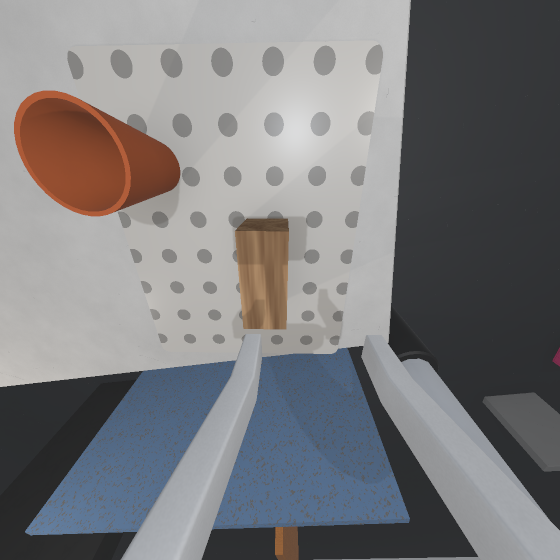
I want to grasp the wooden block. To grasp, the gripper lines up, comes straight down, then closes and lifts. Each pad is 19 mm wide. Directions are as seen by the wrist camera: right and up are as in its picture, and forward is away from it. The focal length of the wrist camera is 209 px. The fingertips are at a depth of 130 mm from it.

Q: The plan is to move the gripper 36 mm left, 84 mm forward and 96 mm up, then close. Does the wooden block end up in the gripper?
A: Yes

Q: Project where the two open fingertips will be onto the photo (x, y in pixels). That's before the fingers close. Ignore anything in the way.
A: (233, 226) and (294, 226)

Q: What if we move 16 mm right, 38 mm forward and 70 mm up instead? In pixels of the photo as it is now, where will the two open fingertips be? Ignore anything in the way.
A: (285, 244) and (364, 243)

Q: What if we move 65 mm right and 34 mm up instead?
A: (365, 291) and (468, 291)

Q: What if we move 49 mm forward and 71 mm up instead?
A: (266, 245) and (340, 245)

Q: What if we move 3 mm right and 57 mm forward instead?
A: (271, 325) and (341, 326)
